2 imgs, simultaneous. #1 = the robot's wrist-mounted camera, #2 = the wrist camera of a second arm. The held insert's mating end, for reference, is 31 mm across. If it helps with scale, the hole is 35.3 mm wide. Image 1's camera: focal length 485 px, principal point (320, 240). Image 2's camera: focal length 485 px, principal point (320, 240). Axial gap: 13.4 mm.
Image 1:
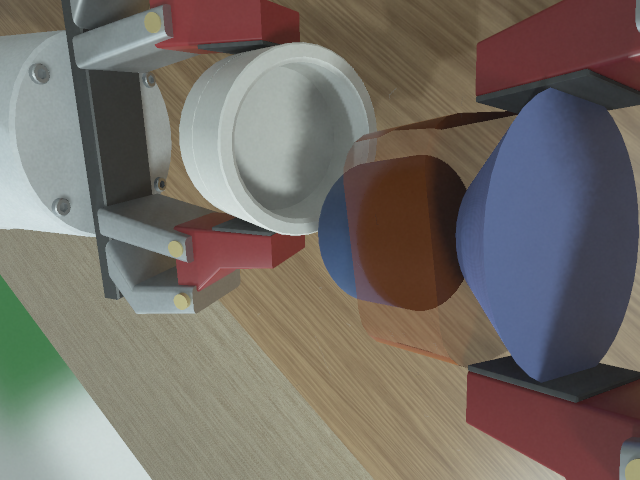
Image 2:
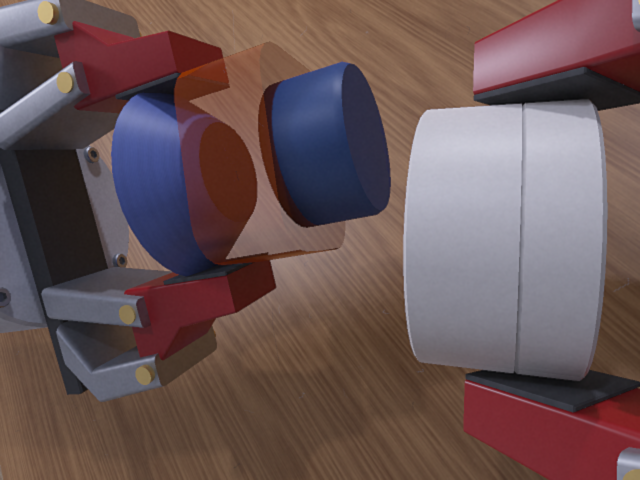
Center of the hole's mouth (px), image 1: (306, 143)
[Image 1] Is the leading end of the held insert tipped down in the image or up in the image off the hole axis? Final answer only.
Down
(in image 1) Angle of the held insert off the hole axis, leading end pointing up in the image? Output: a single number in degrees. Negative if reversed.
-11
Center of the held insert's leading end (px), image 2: (369, 138)
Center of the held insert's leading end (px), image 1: (370, 231)
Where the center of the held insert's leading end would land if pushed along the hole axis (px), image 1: (335, 221)
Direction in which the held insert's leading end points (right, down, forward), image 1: [-0.58, -0.03, 0.81]
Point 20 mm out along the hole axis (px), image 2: (321, 233)
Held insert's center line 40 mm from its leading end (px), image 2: (205, 178)
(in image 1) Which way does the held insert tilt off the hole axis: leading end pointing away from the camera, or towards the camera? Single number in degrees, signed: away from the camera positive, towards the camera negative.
1
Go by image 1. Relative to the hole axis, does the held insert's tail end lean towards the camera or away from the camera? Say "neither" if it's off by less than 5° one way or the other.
neither
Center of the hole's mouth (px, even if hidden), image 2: (427, 236)
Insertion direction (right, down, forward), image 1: [-0.57, -0.21, 0.79]
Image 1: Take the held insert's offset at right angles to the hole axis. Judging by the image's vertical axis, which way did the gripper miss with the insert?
Down
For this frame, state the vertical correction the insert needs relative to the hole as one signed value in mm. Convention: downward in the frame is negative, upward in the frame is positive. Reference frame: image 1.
+17 mm
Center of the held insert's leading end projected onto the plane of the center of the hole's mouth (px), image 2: (437, 134)
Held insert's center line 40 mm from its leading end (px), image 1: (538, 235)
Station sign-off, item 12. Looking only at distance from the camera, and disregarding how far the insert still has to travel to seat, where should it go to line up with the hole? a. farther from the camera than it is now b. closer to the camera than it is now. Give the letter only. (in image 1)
b
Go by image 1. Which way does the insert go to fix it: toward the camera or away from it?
Toward the camera, 13 mm.
